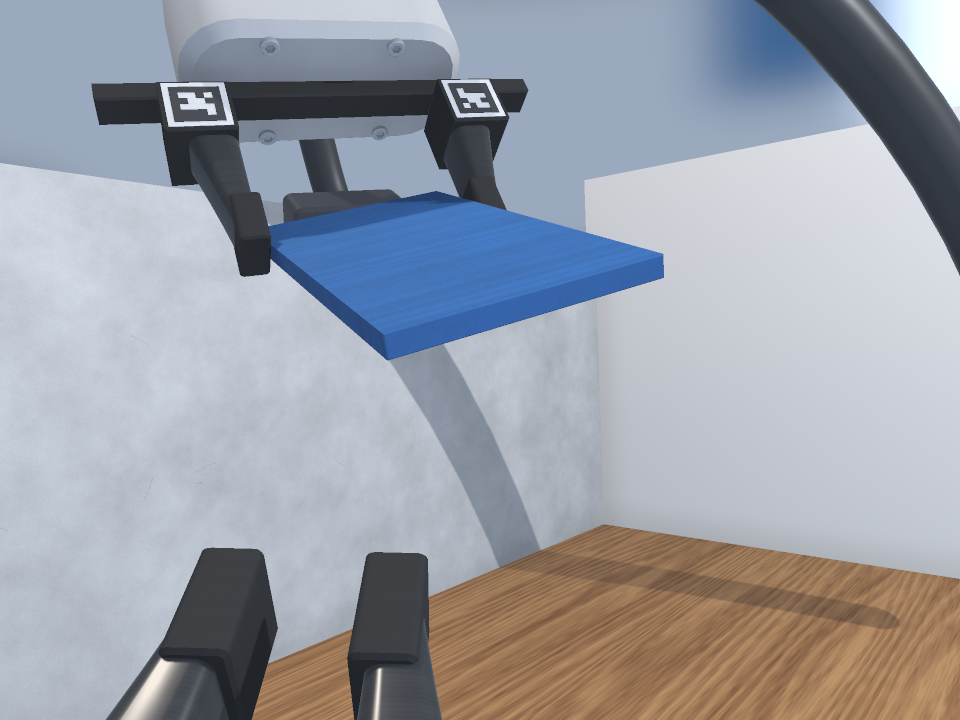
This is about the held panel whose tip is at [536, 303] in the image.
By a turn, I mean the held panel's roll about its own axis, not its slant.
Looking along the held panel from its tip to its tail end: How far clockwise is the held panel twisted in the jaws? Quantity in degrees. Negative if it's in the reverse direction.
-7
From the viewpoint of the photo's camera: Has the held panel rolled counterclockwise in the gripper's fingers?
Yes
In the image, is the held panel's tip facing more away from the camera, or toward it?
Toward
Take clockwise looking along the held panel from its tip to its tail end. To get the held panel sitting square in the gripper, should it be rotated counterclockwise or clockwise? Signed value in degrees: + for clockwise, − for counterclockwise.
+7
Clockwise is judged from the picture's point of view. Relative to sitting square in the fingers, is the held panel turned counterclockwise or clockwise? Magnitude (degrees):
7 degrees counterclockwise
